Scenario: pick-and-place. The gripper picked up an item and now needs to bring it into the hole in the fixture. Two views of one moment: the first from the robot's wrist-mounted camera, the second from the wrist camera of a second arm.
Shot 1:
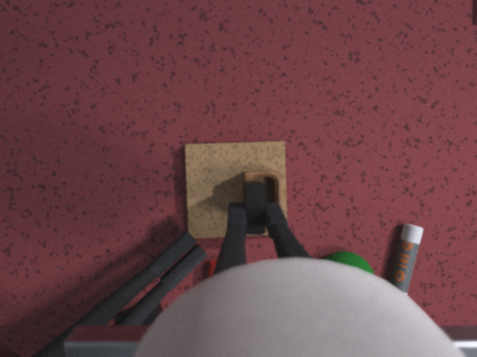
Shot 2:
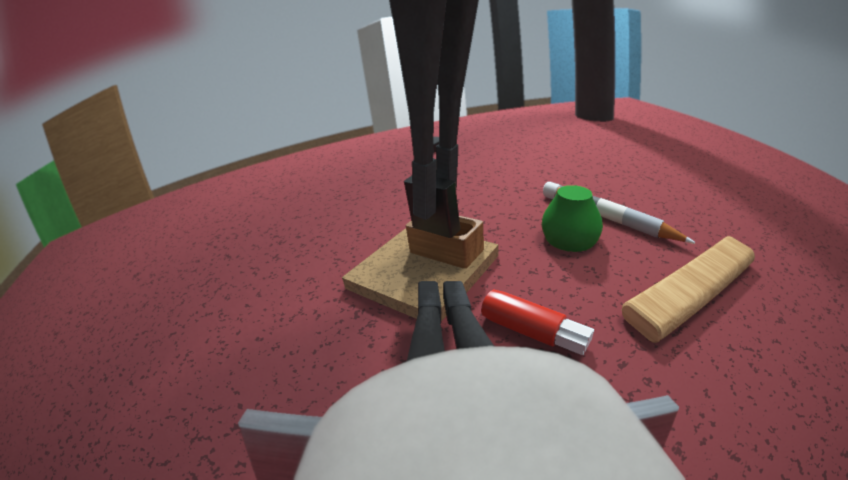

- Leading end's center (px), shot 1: x=252, y=202
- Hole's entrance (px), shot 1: x=263, y=202
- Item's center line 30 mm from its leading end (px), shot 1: x=255, y=209
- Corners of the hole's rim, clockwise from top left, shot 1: x=250, y=177, x=275, y=176, x=276, y=227, x=252, y=228
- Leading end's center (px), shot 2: x=436, y=228
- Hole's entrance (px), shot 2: x=443, y=223
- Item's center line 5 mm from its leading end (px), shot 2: x=434, y=220
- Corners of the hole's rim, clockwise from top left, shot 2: x=412, y=223, x=428, y=212, x=475, y=222, x=461, y=235
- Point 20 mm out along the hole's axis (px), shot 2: x=440, y=192
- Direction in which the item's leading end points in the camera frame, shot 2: [0.15, 0.81, 0.57]
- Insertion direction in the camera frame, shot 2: [0.12, 0.84, 0.53]
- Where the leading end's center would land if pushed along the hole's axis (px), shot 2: x=436, y=228
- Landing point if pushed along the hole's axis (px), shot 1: x=252, y=202
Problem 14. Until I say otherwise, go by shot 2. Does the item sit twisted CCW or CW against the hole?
It sits twisted 2° CW.
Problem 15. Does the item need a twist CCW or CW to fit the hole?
It needs a 2° twist CCW.
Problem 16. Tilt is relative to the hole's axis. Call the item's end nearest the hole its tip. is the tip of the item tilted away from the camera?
yes
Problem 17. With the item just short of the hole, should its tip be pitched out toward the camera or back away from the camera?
Out toward the camera
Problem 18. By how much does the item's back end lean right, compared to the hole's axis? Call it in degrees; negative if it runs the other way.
-2
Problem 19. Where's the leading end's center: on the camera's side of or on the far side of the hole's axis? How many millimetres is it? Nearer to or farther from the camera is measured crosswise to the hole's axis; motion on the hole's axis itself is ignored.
Camera's side, 6.0 mm
